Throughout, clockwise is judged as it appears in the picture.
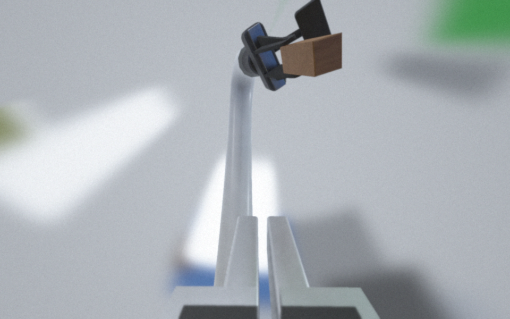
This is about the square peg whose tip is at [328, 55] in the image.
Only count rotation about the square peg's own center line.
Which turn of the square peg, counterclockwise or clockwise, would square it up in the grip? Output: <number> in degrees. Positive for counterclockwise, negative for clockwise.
+16
